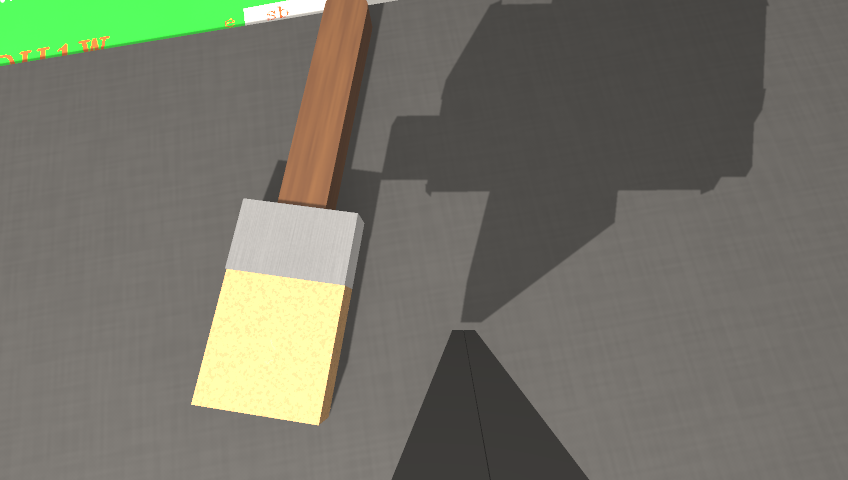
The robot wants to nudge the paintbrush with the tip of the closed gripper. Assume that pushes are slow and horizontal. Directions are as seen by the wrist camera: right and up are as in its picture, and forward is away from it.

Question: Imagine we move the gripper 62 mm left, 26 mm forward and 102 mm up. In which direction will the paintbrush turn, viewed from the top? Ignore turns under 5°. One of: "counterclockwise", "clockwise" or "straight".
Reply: counterclockwise

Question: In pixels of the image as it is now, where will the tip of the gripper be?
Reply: (304, 73)

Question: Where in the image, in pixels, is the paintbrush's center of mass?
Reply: (304, 218)

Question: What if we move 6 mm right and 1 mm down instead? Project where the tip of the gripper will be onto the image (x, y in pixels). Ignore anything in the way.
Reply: (481, 343)
